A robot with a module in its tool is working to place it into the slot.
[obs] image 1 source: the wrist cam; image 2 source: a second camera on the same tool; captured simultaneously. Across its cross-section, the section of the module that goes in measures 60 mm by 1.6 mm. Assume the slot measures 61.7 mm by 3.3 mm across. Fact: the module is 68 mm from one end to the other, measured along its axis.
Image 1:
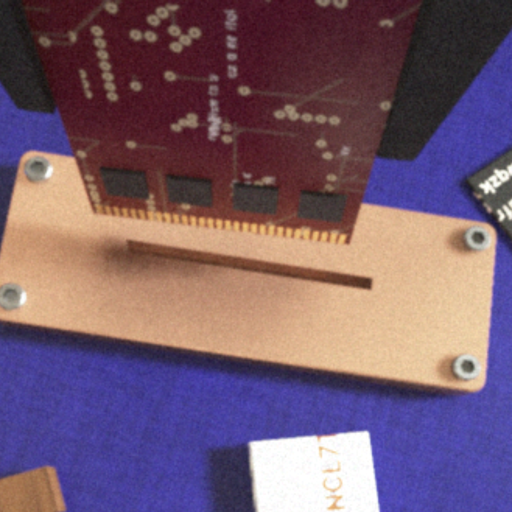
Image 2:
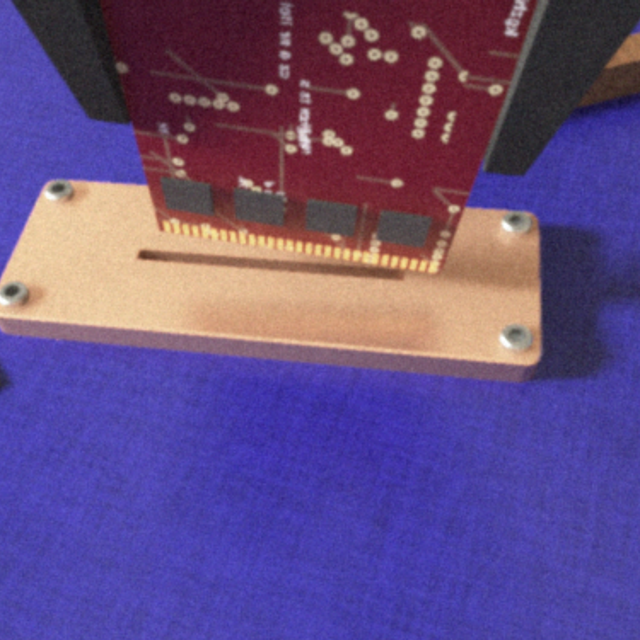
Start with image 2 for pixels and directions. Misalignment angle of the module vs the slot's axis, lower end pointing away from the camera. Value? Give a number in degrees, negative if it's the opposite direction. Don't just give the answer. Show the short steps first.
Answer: Lower end at (299, 249)
50 mm back along its center line: (307, 62)
If it were straight, that would be at (282, 23)
The difference has a component of 35.6 px towards the camera
At about 3.91 px/mm, that's 35.6 / 3.91 = 9.1 mm
Its upper end leans asin(9.1 / 50) = 10° that way, so its lower end points away from the camera
Answer: 10

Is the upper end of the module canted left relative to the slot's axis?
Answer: no

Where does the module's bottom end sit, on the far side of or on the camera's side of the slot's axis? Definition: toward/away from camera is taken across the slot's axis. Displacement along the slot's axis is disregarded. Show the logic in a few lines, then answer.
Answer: Image 2: lower end at (299, 249), slot at (268, 264)
Image 1: lower end at (220, 226), slot at (249, 264)
Let g be the gap along the axis, d the offset away from image 2's camera, and s the offset to the right in image 2
s ≈ 7.2 mm
In image 2 it looks 2.3 mm out along the axis: 0.68 g + 0.73 d - 0.02 s = 2.3
In image 1 it looks 6.6 mm out along the axis: 0.34 g - 0.88 d - 0.34 s = 6.6
Solving: g = 10.3 mm, d = -6.3 mm
Answer: camera's side
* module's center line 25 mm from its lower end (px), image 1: (217, 156)
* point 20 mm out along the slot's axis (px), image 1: (257, 233)
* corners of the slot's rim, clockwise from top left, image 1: (125, 239), (373, 277), (371, 290), (123, 251)
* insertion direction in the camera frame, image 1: [-0.05, 0.18, 0.98]
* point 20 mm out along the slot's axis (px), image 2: (259, 197)
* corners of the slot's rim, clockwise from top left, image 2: (139, 249), (405, 269), (403, 281), (135, 259)
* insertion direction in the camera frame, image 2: [0.05, 0.52, 0.85]
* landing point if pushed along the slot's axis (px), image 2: (302, 282)
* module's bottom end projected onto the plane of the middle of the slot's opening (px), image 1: (217, 242)

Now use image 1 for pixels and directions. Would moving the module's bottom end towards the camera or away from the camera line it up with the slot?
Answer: towards

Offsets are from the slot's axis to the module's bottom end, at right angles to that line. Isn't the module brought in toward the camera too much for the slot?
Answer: No
